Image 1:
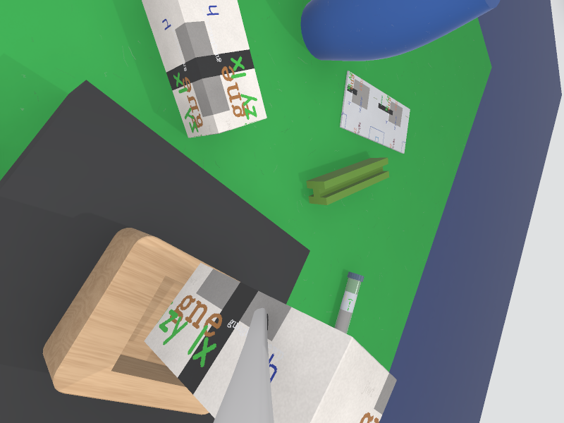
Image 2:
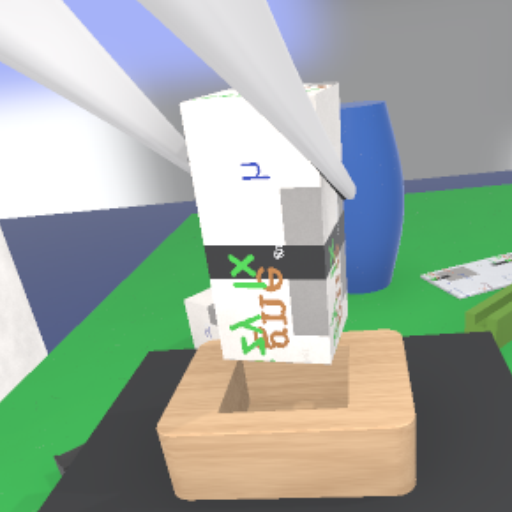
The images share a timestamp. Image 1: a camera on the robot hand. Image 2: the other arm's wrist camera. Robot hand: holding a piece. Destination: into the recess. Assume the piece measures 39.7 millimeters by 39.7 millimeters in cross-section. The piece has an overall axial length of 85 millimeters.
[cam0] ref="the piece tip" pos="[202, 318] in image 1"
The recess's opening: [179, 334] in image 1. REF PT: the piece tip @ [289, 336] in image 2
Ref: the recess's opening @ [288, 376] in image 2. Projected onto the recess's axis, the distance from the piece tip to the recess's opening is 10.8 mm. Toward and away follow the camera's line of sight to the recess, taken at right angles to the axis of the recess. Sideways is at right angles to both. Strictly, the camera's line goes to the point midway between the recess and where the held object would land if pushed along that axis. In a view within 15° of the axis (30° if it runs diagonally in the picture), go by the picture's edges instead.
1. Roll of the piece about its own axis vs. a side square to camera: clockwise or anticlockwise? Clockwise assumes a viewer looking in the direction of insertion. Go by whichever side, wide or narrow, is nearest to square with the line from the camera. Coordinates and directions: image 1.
Anticlockwise
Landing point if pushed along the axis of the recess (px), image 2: [292, 360]
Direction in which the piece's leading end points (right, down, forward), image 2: [0.08, 0.86, 0.50]
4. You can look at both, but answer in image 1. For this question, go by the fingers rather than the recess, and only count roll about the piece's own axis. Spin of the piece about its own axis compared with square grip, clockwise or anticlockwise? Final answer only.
Anticlockwise
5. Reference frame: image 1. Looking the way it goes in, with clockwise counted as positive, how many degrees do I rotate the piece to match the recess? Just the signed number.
-8
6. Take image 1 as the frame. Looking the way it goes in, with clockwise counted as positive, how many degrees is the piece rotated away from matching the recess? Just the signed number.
+8
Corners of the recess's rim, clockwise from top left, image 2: [241, 351], [349, 345], [348, 407], [217, 413]
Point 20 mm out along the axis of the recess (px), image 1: [199, 351]
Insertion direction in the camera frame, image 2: [0.11, 0.87, 0.47]
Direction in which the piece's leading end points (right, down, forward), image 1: [-0.68, -0.14, 0.72]
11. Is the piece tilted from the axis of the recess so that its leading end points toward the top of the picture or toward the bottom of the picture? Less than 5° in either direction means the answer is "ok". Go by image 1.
ok
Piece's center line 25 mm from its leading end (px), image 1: [232, 339]
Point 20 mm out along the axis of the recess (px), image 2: [282, 328]
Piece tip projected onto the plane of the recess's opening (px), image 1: [192, 311]
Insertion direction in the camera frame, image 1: [-0.67, -0.10, 0.73]
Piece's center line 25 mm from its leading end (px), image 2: [283, 275]
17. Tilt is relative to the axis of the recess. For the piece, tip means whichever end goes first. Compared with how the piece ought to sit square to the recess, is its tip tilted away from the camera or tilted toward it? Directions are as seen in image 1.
Toward it
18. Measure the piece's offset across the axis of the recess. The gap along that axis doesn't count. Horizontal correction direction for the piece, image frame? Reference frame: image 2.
left
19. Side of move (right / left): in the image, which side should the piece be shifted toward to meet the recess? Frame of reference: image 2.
Left
